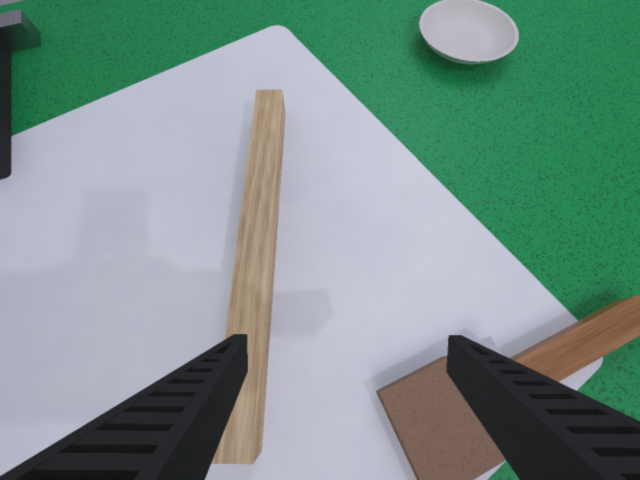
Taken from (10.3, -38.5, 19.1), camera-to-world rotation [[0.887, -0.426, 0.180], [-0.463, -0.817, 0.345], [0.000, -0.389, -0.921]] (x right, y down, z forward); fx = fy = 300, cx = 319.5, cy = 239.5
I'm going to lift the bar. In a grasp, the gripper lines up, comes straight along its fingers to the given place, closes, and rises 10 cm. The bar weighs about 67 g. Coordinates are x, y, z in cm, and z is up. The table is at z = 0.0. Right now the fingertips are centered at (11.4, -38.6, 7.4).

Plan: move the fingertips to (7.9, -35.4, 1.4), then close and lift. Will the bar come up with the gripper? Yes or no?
Yes

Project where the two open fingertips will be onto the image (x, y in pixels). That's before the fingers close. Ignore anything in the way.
(192, 335) and (321, 336)

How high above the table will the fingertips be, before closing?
1.4 cm

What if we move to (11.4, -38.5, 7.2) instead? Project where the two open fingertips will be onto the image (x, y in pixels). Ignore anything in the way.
(247, 350) and (444, 351)

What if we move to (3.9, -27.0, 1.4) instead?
(89, 242) and (204, 242)

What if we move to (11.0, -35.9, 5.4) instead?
(227, 303) and (388, 304)

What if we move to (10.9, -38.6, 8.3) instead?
(229, 360) and (448, 361)
